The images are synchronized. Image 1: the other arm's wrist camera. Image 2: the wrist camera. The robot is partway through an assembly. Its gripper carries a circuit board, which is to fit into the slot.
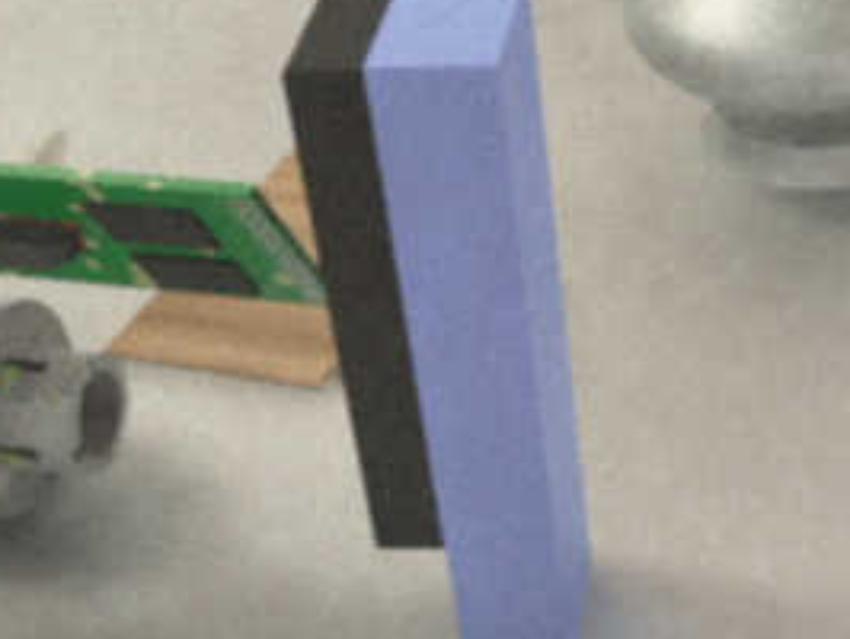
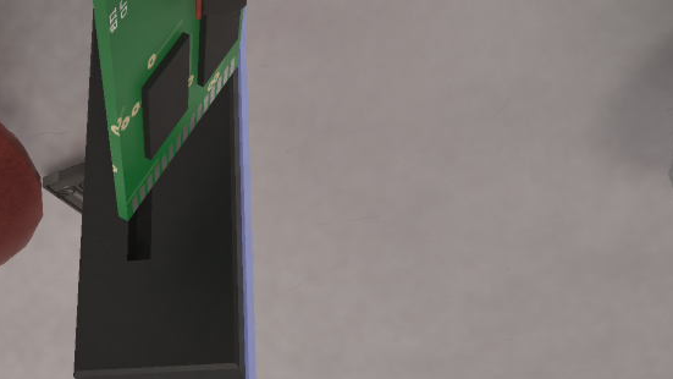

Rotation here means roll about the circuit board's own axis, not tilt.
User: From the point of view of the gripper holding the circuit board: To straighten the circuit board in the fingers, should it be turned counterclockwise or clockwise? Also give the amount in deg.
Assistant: counterclockwise, 31°
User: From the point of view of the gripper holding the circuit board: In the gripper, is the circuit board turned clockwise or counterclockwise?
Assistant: clockwise
